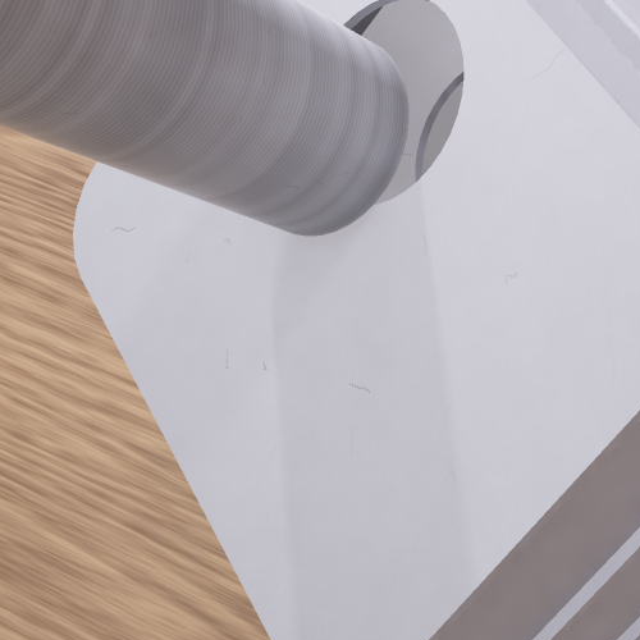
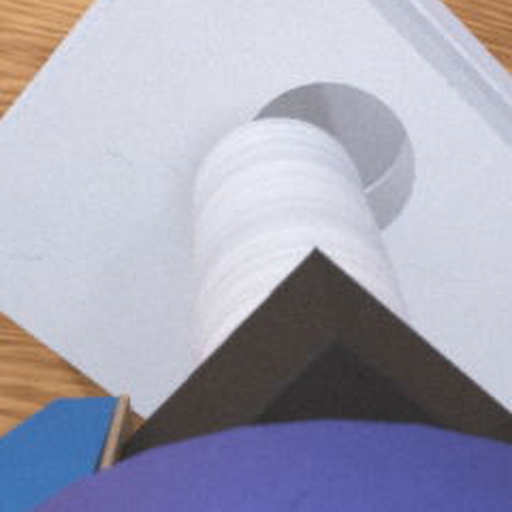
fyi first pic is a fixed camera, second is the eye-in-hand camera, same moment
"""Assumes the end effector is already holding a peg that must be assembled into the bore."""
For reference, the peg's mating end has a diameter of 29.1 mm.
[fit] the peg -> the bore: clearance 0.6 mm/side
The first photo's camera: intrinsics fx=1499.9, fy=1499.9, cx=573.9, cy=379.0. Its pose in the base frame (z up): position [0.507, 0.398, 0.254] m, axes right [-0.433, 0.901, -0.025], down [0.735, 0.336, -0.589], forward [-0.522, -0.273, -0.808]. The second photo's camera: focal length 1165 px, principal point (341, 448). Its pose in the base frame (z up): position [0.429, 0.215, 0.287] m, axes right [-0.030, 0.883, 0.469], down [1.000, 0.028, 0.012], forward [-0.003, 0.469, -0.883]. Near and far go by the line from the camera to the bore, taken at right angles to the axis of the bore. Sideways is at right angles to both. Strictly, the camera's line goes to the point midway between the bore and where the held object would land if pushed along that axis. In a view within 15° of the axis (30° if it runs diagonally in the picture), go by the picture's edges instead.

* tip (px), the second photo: (278, 202)
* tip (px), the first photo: (325, 135)
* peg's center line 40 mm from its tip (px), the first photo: (107, 33)
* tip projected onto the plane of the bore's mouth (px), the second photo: (278, 199)
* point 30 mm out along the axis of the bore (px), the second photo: (327, 242)
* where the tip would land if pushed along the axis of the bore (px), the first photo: (333, 138)
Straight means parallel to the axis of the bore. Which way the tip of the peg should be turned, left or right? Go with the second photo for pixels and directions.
It should be turned to the right.
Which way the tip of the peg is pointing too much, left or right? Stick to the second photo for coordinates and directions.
It points too much to the left.
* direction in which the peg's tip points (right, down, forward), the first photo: [0.50, 0.16, 0.85]
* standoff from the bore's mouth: 2 mm
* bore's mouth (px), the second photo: (326, 172)
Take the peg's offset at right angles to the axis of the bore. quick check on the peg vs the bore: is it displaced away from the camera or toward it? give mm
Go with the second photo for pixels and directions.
away from the camera, 5 mm
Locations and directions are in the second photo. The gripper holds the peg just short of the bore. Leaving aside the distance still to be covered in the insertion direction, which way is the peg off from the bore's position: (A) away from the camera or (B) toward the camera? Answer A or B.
A
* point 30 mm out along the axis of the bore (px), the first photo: (211, 23)
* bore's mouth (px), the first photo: (379, 99)
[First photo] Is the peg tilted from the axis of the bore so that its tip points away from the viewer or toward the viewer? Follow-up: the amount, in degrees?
away, 5.1 degrees
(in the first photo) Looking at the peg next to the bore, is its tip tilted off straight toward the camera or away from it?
Its tip is tilted off away from the camera.
